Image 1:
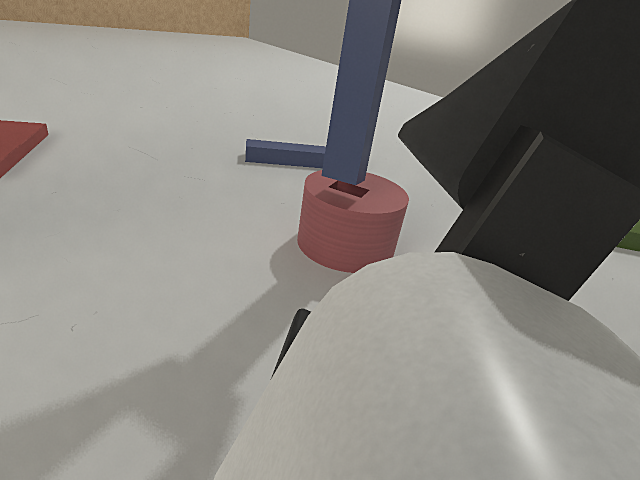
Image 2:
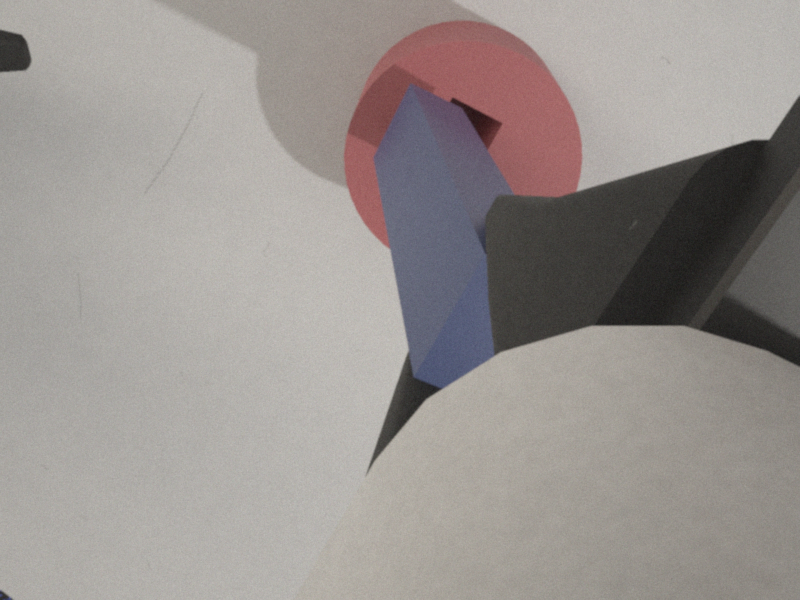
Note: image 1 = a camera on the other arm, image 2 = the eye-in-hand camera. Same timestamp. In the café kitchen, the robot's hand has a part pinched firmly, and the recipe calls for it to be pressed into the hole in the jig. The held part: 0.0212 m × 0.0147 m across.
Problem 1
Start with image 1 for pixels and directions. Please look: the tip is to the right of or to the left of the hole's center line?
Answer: Left
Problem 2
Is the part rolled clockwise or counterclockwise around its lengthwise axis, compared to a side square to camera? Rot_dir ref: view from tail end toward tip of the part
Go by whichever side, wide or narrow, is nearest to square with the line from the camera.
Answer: Clockwise
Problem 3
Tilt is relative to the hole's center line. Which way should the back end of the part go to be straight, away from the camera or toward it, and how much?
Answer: Toward the camera, 7.0 degrees.
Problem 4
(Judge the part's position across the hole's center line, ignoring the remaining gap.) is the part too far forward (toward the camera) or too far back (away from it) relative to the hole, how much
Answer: too far forward, 11.5 mm
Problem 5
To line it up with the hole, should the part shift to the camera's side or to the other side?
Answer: the other side
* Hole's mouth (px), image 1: (349,188)
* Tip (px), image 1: (343,178)
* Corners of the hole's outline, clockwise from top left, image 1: (327,187), (338,179), (370,190), (361,197)
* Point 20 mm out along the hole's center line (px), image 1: (355,157)
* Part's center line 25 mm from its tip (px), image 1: (351,134)
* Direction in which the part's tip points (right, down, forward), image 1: [-0.15, 0.91, 0.40]
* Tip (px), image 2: (417,133)
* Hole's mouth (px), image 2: (458,146)
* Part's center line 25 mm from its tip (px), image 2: (427,161)
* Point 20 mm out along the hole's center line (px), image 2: (459,167)
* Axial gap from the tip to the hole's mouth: 0.0104 m
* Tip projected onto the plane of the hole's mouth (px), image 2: (418,123)
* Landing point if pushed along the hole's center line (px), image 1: (340,194)
